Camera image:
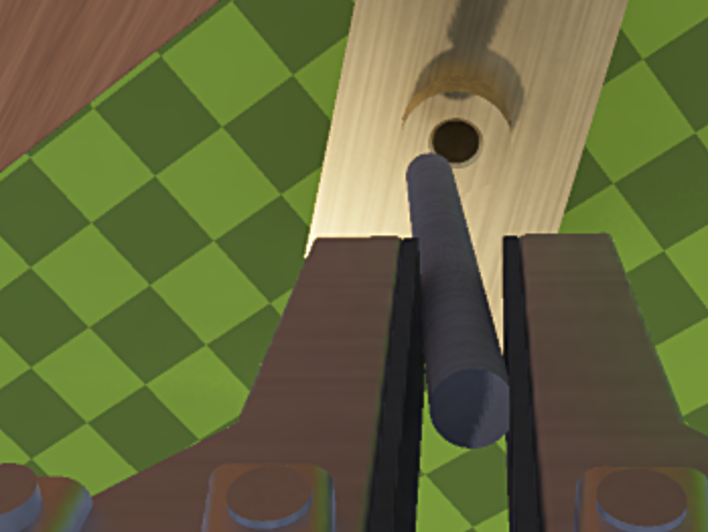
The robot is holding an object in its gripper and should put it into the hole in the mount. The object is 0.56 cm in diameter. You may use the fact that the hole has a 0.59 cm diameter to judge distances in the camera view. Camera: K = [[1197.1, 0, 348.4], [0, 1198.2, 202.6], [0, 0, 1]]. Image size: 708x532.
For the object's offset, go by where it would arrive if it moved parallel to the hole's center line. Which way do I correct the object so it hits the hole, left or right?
right
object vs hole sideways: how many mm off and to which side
2.9 mm, left
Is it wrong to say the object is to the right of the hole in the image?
Yes
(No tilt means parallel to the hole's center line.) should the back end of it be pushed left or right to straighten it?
left
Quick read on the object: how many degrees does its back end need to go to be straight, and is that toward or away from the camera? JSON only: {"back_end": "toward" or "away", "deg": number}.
{"back_end": "away", "deg": 12}
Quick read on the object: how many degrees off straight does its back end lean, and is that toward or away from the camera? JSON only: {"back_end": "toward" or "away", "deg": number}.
{"back_end": "toward", "deg": 12}
